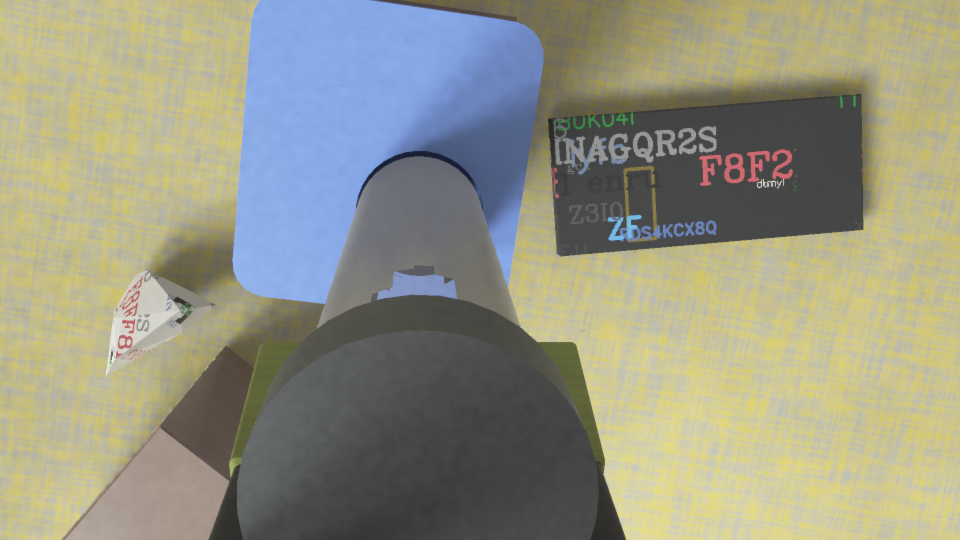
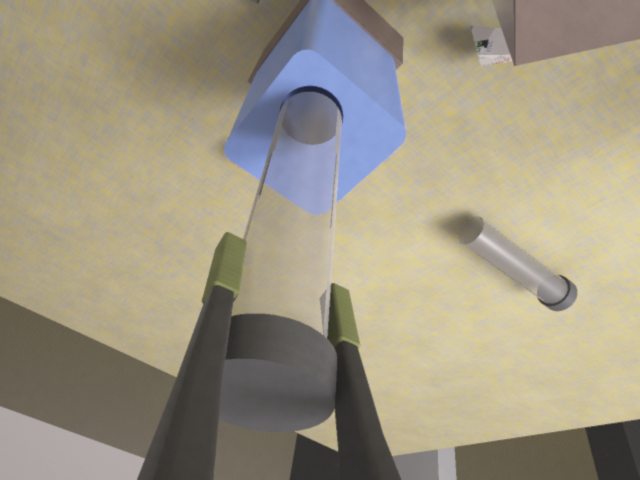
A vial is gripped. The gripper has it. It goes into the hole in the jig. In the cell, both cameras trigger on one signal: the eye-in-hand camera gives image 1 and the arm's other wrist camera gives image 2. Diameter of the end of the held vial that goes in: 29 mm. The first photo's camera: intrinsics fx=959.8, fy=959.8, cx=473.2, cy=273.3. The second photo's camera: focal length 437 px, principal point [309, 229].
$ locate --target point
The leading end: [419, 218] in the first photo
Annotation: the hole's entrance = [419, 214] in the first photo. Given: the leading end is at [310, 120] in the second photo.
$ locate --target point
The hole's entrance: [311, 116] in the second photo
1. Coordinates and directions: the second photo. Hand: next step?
It's lined up and straight, so guide it straight in.
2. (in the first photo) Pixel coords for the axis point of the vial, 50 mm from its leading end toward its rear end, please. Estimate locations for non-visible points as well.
[419, 274]
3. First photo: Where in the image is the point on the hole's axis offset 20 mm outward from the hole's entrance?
[419, 233]
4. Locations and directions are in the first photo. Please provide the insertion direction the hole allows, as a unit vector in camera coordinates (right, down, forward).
[-0.05, -0.27, 0.96]
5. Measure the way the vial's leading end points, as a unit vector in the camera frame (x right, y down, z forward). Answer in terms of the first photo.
[-0.05, -0.26, 0.96]
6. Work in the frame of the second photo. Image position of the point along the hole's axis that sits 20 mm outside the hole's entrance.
[307, 138]
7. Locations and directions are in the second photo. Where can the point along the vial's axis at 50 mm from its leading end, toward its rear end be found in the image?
[299, 184]
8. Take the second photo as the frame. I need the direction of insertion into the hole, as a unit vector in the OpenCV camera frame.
[0.08, -0.66, 0.75]
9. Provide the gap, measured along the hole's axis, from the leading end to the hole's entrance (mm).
4 mm
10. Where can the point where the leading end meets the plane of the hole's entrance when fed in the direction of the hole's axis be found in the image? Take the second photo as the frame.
[311, 116]
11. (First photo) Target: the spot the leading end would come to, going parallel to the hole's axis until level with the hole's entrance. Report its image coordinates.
[419, 214]
